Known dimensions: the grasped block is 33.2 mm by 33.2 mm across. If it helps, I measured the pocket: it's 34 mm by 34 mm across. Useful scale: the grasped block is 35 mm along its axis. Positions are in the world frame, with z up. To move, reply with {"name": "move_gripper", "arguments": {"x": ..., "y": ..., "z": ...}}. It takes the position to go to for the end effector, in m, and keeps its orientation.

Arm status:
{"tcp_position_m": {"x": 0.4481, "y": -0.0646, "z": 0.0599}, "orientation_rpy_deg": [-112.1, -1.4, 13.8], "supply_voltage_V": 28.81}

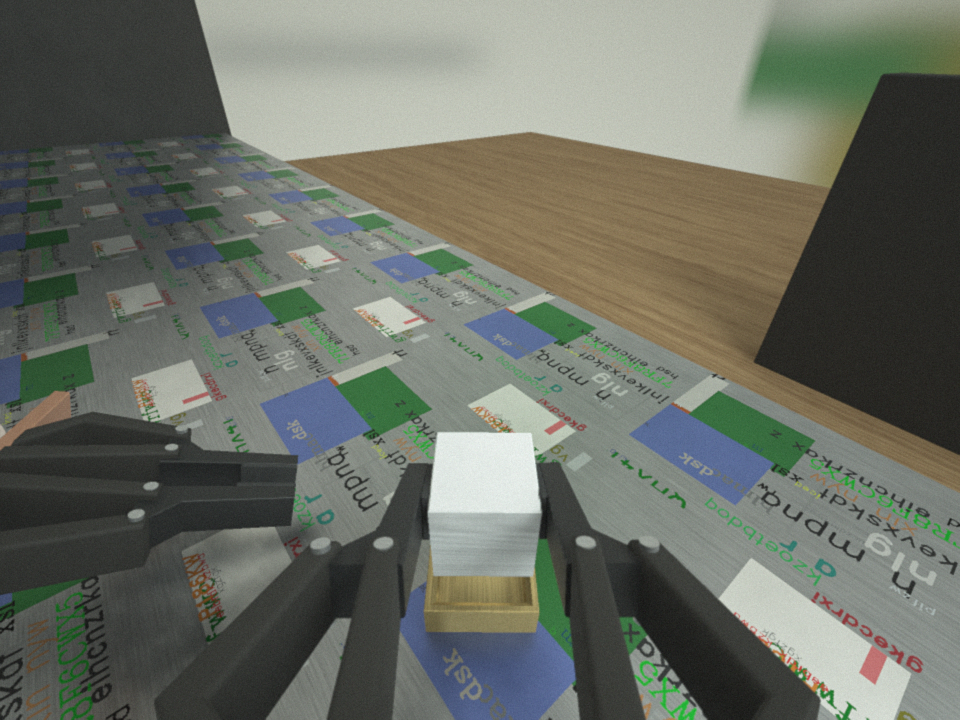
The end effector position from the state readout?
{"x": 0.4481, "y": -0.0646, "z": 0.0599}

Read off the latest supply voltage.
28.81 V

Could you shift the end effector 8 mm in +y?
{"name": "move_gripper", "arguments": {"x": 0.4481, "y": -0.0566, "z": 0.0599}}
